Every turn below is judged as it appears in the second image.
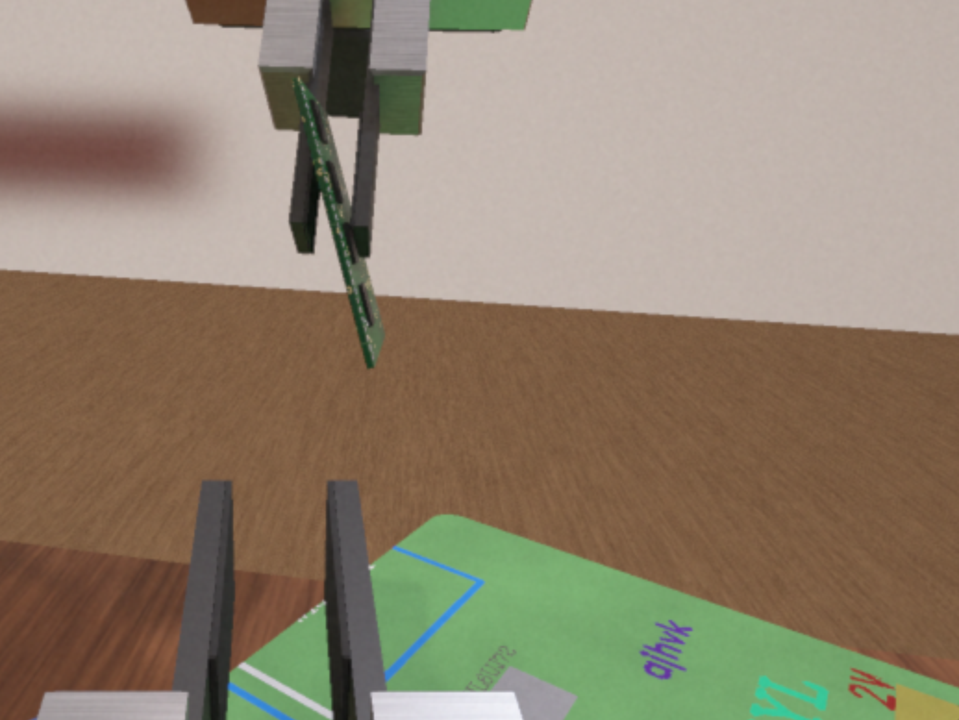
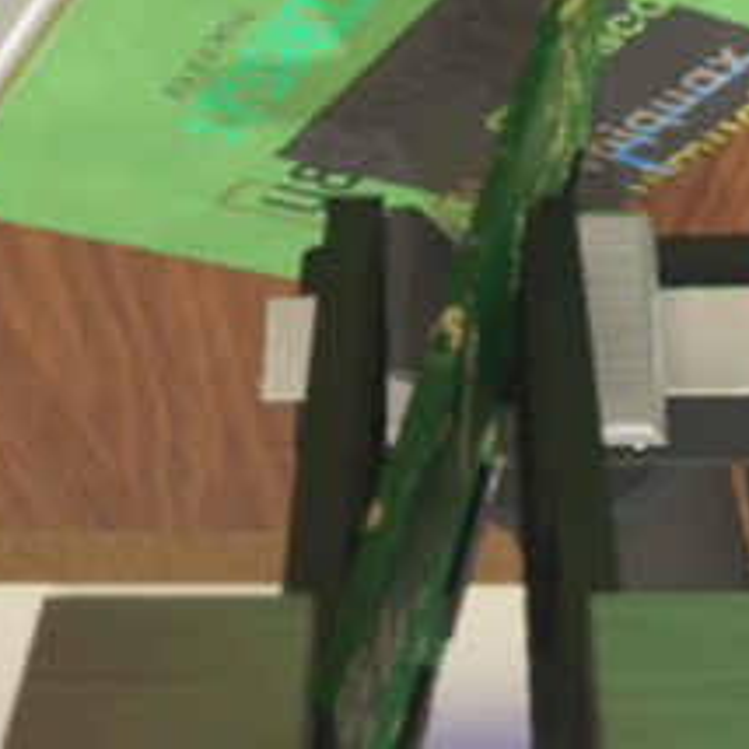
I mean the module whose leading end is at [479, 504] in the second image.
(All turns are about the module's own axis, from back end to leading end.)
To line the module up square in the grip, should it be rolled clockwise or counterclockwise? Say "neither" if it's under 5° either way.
Counterclockwise

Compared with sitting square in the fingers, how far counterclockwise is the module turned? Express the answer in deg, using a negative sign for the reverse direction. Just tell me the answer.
-18
